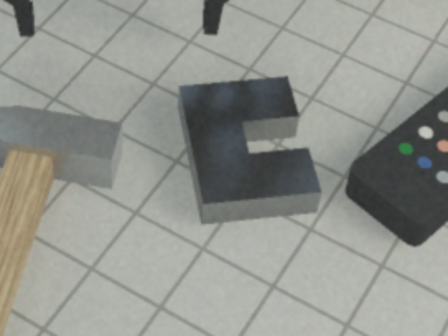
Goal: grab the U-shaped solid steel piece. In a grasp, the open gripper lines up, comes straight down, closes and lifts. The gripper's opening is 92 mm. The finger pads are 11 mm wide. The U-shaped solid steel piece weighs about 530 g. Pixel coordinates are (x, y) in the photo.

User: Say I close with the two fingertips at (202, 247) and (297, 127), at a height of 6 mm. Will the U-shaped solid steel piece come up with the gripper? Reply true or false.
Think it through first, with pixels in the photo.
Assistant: Way in: a finger hits the U-shaped solid steel piece at (298, 112).
Answer: false
